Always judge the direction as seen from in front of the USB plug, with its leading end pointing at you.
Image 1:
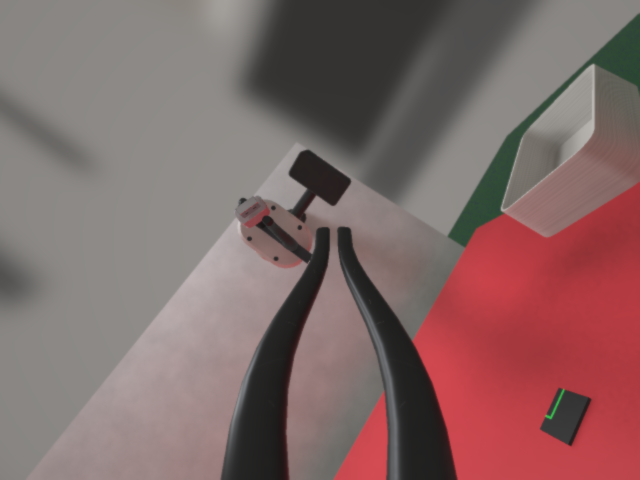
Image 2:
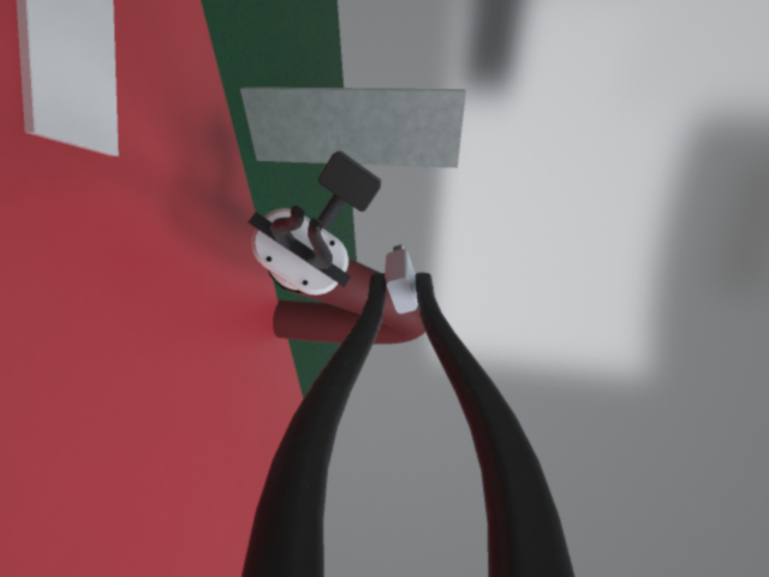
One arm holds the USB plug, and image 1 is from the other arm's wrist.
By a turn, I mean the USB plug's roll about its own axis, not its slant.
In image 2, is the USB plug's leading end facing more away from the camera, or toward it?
away

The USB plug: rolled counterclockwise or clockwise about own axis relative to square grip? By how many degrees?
clockwise, 16°
